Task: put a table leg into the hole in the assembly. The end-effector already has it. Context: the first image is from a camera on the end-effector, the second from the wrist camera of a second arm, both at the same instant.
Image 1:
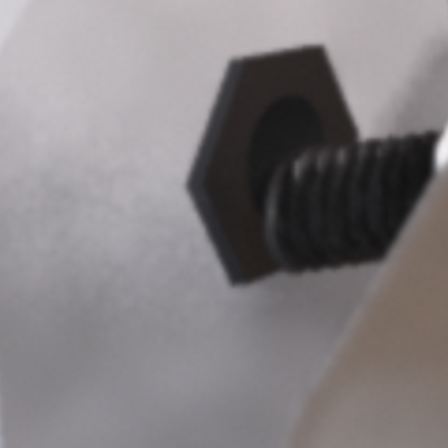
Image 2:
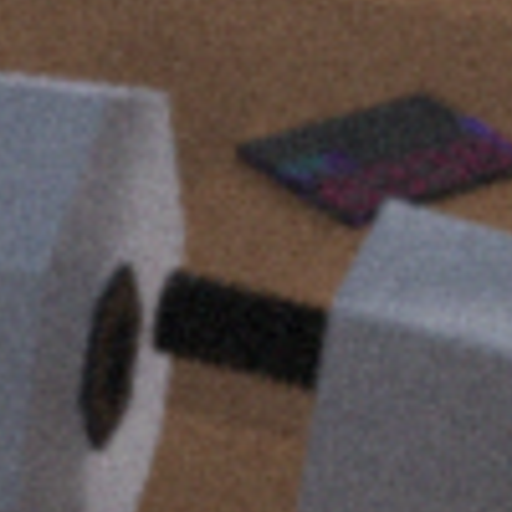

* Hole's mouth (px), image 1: [287, 158]
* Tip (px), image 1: [296, 210]
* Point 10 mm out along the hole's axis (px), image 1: [422, 144]
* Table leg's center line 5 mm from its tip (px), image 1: [371, 200]
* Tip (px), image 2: [164, 309]
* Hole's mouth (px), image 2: [118, 358]
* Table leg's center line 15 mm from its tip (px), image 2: [332, 353]
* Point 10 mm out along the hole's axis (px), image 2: [229, 376]
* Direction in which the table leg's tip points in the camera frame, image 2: [-0.92, -0.26, 0.31]
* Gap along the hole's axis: 0.004 m
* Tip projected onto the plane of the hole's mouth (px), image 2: [119, 302]
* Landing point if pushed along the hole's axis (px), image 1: [240, 215]
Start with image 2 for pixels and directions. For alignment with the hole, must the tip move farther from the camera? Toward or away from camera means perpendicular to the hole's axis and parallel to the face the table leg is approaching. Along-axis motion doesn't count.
Yes
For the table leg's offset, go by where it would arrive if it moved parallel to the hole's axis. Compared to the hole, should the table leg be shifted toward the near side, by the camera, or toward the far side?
Toward the far side, 3 mm.
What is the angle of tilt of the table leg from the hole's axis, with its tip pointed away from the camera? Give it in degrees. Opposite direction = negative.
-1
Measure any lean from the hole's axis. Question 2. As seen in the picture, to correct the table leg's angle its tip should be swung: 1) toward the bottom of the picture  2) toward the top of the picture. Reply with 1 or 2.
1
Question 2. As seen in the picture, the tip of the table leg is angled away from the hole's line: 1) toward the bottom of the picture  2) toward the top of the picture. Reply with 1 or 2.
2
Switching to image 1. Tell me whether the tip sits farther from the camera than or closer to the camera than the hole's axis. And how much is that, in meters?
0.004 m closer
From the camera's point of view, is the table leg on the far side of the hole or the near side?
The near side
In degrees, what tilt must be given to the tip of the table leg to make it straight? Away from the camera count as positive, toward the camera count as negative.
+5°
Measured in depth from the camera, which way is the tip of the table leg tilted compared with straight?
Toward the camera
